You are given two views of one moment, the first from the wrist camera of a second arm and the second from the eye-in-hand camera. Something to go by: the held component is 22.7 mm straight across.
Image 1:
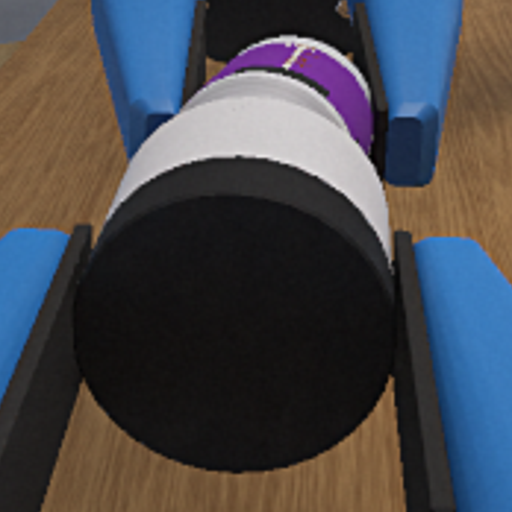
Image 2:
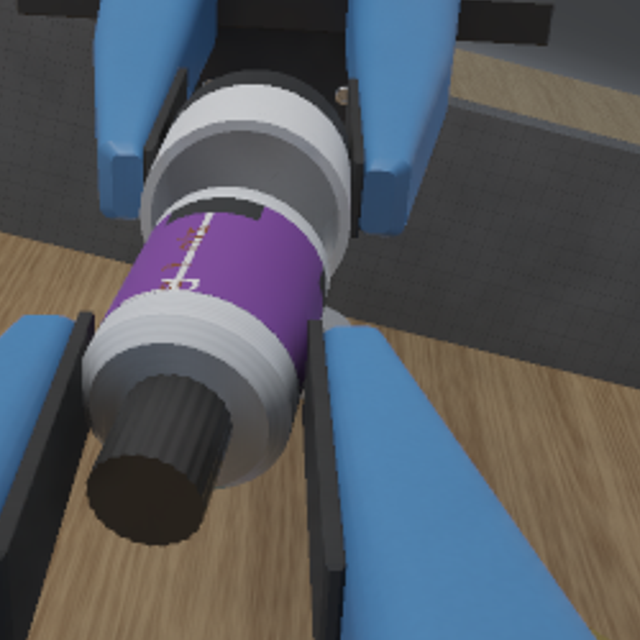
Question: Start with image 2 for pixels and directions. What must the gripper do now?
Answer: Swing the held component's rear end 5° right and 7° towards the camera, pivoting on its leading end. Then guide it straight in.
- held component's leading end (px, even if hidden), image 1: (253, 177)
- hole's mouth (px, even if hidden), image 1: (252, 225)
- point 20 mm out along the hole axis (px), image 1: (263, 155)
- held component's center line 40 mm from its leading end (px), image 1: (303, 102)
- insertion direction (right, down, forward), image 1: [-0.04, 0.39, -0.92]
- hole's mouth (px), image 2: (244, 221)
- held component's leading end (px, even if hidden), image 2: (241, 261)
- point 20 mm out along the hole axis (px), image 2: (229, 287)
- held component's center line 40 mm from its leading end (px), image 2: (153, 479)
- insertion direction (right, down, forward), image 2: [0.07, -0.44, 0.90]
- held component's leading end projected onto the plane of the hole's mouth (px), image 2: (249, 220)
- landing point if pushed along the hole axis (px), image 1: (245, 224)
